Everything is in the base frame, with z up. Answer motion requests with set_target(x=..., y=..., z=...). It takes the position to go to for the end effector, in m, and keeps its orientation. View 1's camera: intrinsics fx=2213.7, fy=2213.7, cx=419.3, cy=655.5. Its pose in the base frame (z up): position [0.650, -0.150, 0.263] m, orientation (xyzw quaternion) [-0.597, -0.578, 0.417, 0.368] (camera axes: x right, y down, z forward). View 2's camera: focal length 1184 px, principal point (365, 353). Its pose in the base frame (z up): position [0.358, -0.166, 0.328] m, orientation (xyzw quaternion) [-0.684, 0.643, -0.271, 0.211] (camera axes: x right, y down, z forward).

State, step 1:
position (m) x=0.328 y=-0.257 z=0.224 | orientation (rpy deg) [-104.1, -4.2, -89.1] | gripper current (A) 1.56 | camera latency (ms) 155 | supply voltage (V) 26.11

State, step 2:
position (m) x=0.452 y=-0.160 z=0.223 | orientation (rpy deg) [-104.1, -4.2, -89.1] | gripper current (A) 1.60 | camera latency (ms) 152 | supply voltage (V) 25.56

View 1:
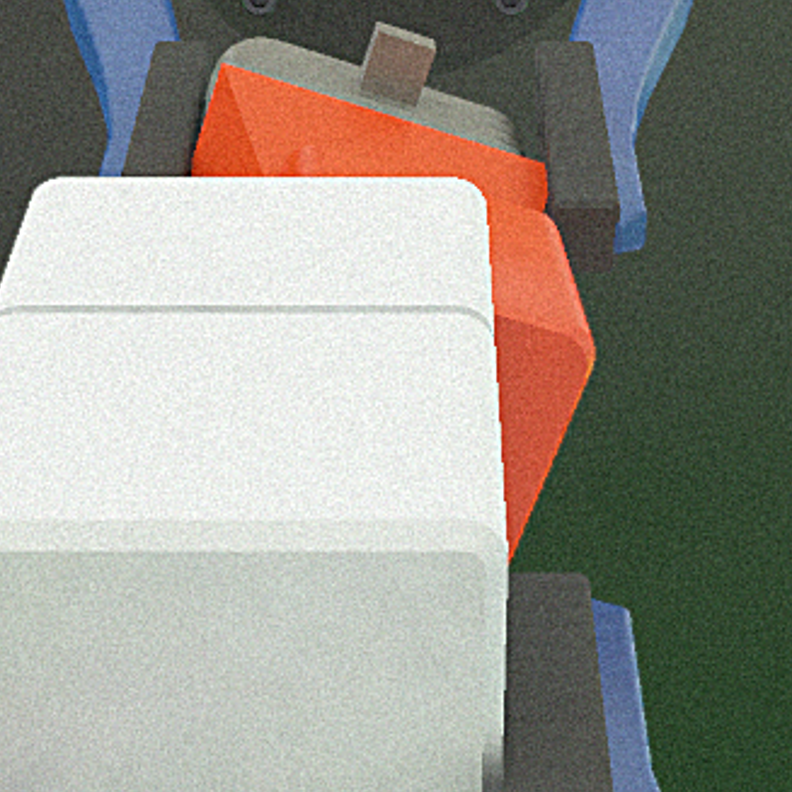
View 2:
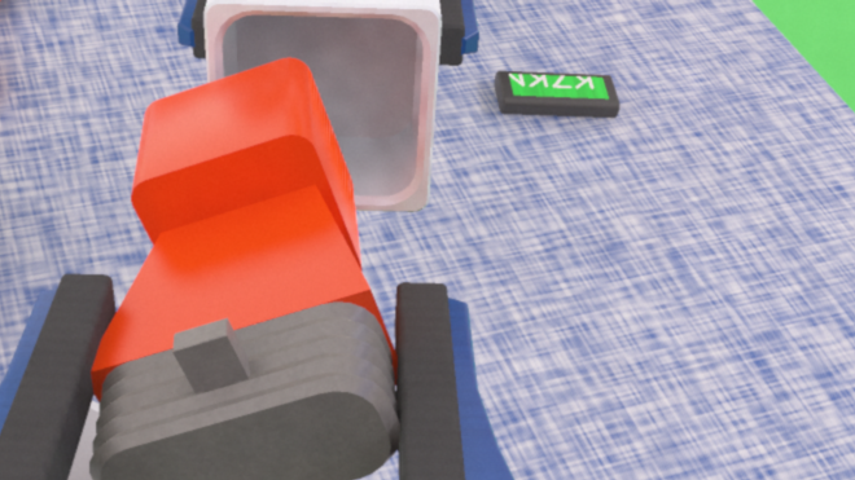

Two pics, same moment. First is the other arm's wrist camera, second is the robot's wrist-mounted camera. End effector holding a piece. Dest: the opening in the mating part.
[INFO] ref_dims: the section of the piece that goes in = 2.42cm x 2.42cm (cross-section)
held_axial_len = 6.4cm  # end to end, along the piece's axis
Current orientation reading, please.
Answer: [-104.1, -4.2, -89.1]
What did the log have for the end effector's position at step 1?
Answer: x=0.328 y=-0.257 z=0.224
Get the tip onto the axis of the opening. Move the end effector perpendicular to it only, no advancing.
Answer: set_target(x=0.453, y=-0.170, z=0.229)
